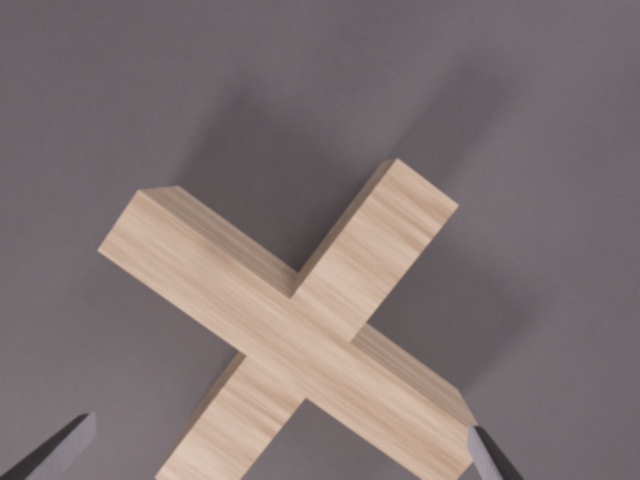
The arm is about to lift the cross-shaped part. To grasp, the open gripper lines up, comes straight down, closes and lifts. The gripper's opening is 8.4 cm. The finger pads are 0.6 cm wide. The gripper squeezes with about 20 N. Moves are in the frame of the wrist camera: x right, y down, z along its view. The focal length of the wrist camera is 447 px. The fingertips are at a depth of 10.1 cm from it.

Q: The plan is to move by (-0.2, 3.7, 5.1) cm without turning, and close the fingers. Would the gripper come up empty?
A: Yes.

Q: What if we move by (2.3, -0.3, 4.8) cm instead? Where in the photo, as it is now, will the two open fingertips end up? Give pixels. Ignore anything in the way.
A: (235, 356) and (487, 363)

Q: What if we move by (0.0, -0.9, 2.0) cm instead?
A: (132, 361) and (443, 370)

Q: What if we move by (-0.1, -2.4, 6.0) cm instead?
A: (175, 289) and (408, 295)

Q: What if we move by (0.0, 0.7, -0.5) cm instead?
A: (83, 463) and (475, 476)

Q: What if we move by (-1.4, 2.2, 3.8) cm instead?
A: (110, 444) and (380, 453)

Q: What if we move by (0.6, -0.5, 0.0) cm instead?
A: (121, 403) and (493, 414)
